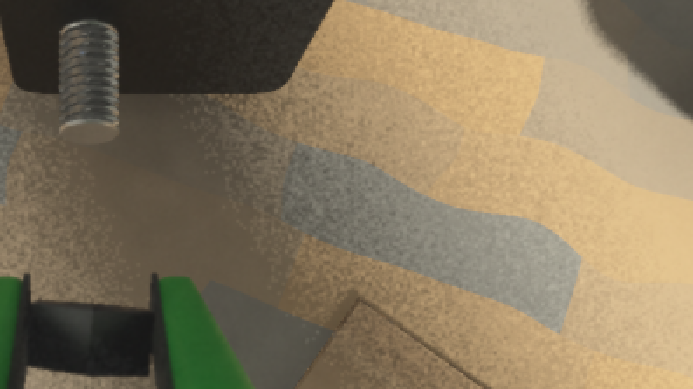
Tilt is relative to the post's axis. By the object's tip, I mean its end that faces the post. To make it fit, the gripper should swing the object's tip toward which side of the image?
Left
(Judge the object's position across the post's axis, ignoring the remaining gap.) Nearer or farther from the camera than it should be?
nearer
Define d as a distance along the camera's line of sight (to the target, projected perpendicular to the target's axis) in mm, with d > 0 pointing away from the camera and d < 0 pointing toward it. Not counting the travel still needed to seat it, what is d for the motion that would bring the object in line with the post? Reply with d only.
11.5
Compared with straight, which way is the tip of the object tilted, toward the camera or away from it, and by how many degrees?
Toward the camera, 11°
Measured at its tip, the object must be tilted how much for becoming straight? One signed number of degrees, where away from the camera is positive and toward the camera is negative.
+11°
